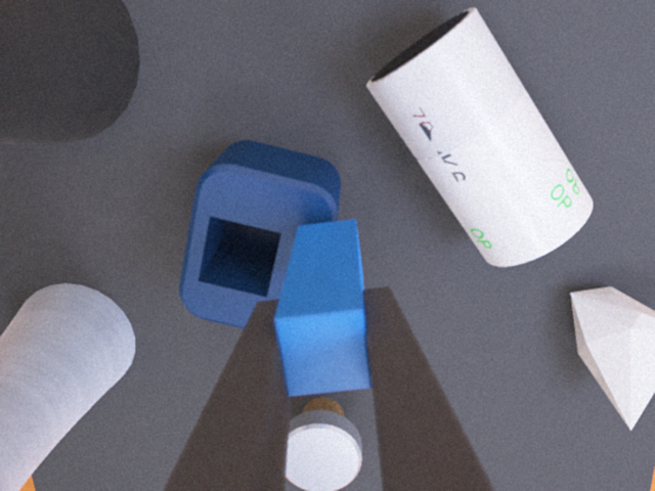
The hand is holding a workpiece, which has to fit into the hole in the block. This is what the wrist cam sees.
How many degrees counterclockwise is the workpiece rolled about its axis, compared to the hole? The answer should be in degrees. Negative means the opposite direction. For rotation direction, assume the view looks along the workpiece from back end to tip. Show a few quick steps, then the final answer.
Across its tip, its midline runs from (302, 252) to (359, 246)
Matched to the hole, that would run from (303, 242) to (358, 256)
So it's rolled about 21° counterclockwise
Final answer: 21
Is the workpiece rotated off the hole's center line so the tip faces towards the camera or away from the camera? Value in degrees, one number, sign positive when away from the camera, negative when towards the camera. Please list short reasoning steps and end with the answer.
If it were straight, the workpiece would be seen about 21° from end-on
It's seen about 18° from end-on
Its back end leans 21 - 18 = 3° towards the camera, so its tip points away from the camera
Final answer: 3
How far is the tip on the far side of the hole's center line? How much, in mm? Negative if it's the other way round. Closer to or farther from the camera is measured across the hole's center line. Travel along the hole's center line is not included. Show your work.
Tip at (330, 249), hole at (239, 257)
Gap along the axis ≈ 3.5 mm
Pushed straight in, it lands at (331, 244)
Its miss has a component of 38.6 px towards the camera
Scale that way ≈ 3.49 px/mm
Offset = 38.6 / 3.49 = 11.1 mm
Final answer: -11.1
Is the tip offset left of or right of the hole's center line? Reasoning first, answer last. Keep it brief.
Tip at (330, 249), hole at (239, 257)
Gap along the axis ≈ 3.5 mm
Pushed straight in, it lands at (331, 244)
Its miss has a component of 84.8 px right
Scale that way ≈ 3.78 px/mm
Offset = 84.8 / 3.78 = 22.4 mm
Final answer: Right
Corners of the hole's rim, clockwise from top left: (209, 216), (281, 233), (267, 297), (197, 281)
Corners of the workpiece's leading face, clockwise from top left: (298, 225), (356, 218), (362, 272), (306, 279)
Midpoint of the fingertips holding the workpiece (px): (327, 319)
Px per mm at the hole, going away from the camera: 3.4
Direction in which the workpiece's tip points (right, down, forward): [0.02, -0.30, 0.95]
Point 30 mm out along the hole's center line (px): (215, 307)
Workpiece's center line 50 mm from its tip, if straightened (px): (320, 347)
